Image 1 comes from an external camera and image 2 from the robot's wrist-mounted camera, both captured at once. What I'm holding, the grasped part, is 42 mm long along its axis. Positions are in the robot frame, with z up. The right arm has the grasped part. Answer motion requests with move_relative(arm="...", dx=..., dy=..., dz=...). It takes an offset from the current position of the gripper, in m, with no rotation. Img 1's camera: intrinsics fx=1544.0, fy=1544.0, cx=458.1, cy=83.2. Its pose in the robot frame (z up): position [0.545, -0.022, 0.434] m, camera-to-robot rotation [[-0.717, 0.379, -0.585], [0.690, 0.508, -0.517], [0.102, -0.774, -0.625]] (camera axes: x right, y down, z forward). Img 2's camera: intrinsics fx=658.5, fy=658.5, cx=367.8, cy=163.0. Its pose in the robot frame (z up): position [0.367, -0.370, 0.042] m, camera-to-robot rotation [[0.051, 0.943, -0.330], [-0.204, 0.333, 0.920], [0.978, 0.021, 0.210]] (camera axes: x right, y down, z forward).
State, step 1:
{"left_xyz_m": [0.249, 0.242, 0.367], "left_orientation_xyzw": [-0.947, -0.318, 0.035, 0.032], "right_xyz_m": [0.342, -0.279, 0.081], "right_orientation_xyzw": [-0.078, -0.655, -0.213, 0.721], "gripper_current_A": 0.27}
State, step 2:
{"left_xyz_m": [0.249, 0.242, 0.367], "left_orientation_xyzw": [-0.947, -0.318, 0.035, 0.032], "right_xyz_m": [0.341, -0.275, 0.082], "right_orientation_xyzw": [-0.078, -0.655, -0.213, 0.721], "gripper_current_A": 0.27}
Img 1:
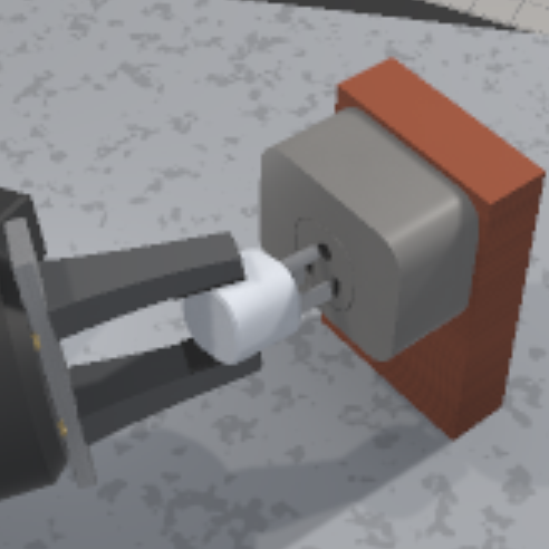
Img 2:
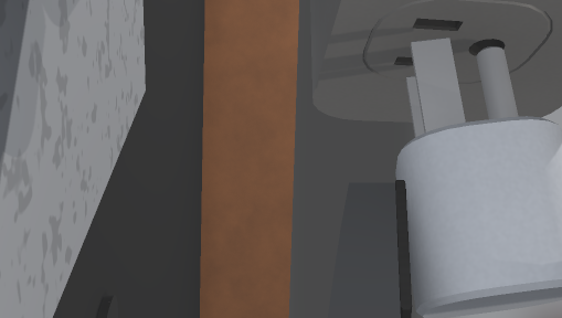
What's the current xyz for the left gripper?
[0.249, 0.242, 0.367]
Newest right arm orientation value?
[-0.078, -0.655, -0.213, 0.721]
